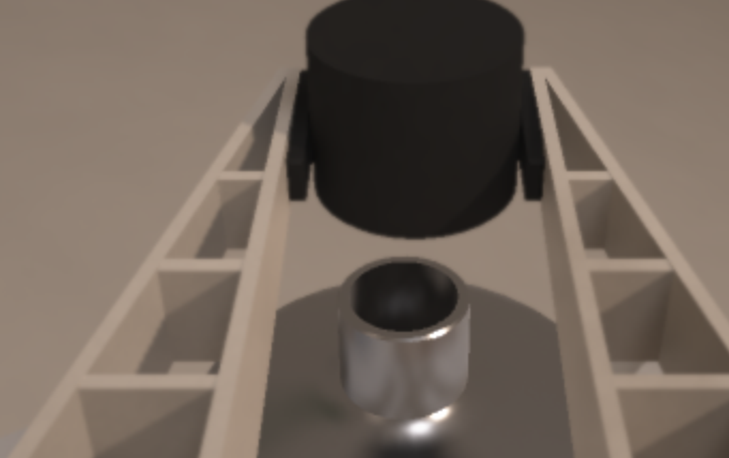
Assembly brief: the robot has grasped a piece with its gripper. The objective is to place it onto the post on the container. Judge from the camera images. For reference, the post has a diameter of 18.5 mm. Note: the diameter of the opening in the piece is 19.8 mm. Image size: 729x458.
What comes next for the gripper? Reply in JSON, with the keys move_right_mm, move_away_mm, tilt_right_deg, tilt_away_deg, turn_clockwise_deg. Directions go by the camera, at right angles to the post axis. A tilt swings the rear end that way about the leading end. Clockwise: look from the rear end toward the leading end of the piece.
{"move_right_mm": -1.6, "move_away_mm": 7.1, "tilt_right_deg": 0, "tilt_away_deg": 0, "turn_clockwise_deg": 0}

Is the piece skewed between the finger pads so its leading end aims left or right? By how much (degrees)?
0 deg
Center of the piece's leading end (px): (415, 180)
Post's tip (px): (403, 295)
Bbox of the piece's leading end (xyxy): [314, 128, 517, 240]
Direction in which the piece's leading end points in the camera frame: [0.00, 0.86, 0.50]
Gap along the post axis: 24 mm
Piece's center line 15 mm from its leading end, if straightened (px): (415, 71)
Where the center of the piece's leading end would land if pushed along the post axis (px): (415, 329)
